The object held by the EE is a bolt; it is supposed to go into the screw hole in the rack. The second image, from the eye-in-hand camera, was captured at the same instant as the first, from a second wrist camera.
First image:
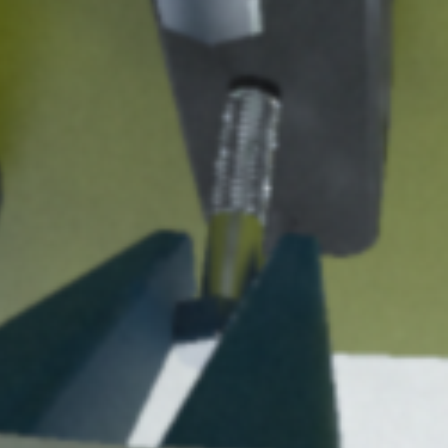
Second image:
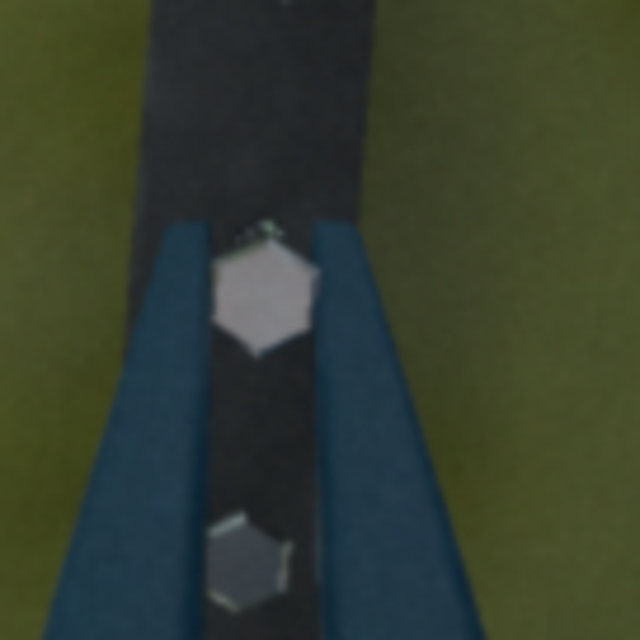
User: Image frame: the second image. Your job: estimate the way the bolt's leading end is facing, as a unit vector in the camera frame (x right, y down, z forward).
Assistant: [0.00, 0.04, 1.00]
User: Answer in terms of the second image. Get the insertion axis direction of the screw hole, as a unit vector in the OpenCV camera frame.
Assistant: [-0.04, 0.07, 1.00]
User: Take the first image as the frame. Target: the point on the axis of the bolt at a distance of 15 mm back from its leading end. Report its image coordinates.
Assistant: [233, 245]
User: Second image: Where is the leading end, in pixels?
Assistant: [261, 248]
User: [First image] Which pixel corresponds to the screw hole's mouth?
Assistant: [254, 91]
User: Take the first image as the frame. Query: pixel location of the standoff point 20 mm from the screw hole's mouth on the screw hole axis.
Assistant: [222, 285]
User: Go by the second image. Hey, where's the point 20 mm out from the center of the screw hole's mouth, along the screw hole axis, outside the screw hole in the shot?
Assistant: [272, 274]
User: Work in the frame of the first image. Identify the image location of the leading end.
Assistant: [252, 103]
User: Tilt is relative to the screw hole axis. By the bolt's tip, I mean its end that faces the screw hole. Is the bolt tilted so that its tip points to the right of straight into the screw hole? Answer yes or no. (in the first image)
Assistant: no
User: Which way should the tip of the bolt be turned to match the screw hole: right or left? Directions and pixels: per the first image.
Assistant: Right
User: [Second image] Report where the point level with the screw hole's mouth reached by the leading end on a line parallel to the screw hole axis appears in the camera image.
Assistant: [261, 246]
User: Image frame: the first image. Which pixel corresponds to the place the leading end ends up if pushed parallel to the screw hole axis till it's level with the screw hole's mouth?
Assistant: [254, 91]
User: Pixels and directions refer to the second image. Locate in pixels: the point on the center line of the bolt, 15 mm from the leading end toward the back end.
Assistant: [262, 275]
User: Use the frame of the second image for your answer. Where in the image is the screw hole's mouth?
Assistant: [261, 247]
